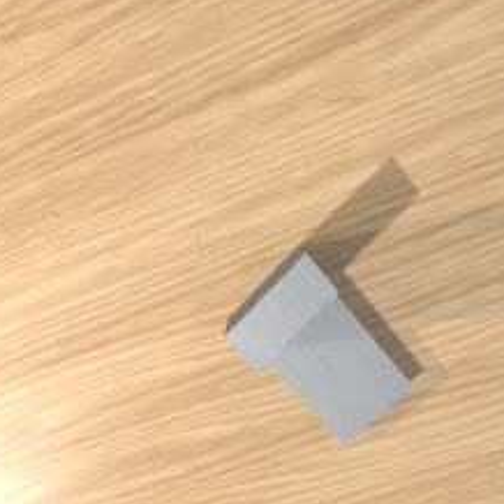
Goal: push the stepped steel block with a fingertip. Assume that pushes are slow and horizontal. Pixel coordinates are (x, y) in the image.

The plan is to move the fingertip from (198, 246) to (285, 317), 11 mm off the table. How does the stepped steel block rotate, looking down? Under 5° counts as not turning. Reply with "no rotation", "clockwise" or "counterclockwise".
no rotation

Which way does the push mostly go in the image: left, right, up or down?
right
